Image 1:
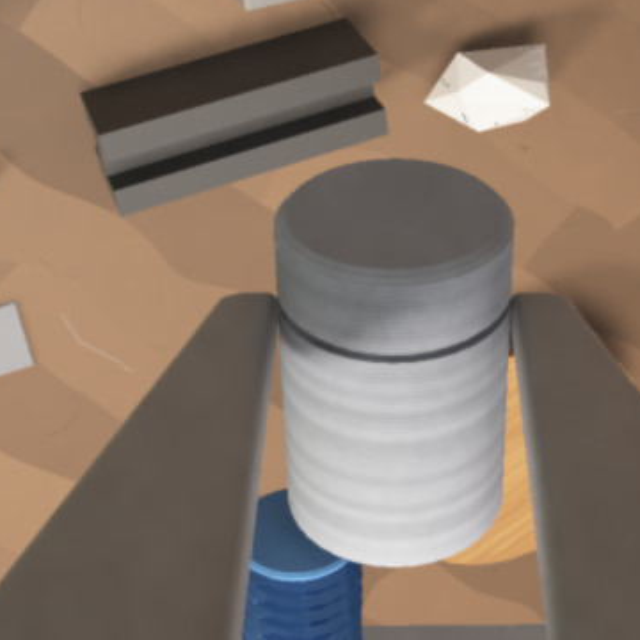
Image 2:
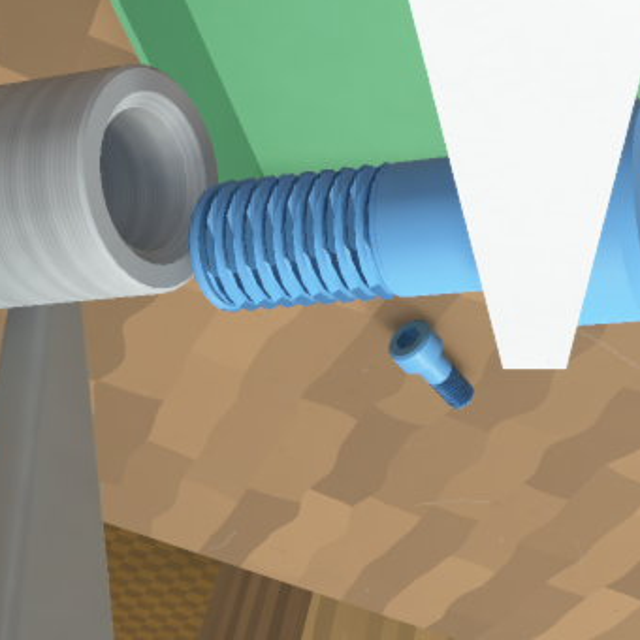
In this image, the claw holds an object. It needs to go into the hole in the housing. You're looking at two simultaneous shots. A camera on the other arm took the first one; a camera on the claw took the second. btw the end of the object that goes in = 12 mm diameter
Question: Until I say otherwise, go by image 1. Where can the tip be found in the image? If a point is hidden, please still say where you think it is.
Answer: (297, 528)

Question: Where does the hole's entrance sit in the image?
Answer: (395, 491)

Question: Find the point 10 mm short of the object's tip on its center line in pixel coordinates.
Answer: (299, 608)

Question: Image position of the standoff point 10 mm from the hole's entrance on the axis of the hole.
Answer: (396, 571)

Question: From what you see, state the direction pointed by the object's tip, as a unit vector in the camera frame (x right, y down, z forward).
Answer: [0.02, -0.88, -0.47]

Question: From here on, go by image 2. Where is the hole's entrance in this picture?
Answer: (156, 177)

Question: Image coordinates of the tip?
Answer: (222, 246)

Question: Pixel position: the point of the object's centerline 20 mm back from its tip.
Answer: (426, 226)

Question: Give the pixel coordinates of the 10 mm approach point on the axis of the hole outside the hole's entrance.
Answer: (258, 164)

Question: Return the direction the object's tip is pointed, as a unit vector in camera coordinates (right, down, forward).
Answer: [-0.95, 0.10, 0.30]

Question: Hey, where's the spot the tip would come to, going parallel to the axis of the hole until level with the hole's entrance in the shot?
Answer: (209, 248)

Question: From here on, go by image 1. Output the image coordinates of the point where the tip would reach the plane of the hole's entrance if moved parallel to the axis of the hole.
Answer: (297, 517)

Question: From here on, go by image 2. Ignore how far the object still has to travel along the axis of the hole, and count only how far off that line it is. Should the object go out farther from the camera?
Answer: No

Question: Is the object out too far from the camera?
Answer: Yes

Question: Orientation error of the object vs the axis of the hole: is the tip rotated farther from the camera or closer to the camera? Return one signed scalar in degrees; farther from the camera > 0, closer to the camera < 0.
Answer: -1

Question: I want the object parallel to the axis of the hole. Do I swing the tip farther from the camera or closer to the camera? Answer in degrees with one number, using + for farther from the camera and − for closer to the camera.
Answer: 1

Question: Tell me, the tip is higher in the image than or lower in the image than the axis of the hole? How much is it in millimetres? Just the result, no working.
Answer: 7 mm lower

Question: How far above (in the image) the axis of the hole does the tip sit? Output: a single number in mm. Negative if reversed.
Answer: -7

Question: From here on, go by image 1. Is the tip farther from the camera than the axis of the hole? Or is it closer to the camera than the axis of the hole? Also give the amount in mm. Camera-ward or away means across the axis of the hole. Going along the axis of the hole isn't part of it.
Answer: 3 mm closer

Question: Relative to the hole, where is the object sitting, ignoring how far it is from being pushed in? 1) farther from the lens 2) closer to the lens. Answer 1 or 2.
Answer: 2
